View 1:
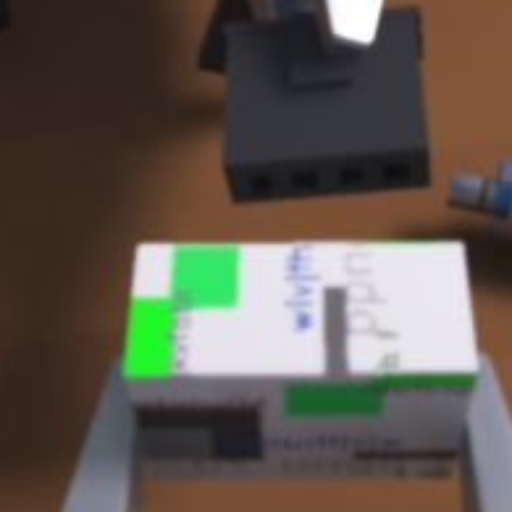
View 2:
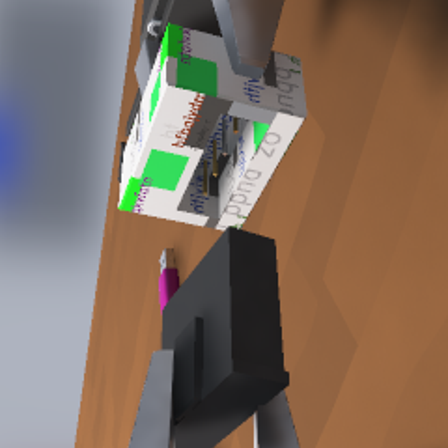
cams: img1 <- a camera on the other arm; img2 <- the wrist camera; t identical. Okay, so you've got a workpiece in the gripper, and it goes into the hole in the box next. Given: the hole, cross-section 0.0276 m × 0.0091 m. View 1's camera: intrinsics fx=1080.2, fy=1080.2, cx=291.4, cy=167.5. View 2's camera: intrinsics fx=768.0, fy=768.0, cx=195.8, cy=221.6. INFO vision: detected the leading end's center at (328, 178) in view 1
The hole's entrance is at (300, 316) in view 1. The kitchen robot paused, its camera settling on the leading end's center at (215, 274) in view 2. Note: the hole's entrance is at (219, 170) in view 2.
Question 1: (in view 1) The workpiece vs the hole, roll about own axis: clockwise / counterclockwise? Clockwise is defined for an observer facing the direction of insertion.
clockwise
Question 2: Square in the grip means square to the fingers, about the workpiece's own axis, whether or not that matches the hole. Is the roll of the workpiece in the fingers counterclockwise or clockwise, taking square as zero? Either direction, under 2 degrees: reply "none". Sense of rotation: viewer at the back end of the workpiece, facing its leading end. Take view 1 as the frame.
clockwise
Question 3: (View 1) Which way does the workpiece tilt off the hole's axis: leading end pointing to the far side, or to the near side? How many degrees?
0 degrees
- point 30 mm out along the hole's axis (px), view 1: (298, 126)
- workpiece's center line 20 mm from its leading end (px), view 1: (324, 69)
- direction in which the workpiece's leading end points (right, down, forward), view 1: [0.00, 0.78, -0.63]
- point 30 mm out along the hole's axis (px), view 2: (221, 305)
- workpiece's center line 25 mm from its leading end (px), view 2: (216, 408)
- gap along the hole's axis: 21.2 mm
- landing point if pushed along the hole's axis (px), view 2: (214, 183)
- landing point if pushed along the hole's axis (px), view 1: (332, 317)
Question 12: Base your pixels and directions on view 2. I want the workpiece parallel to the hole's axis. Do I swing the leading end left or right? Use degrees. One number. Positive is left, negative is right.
0
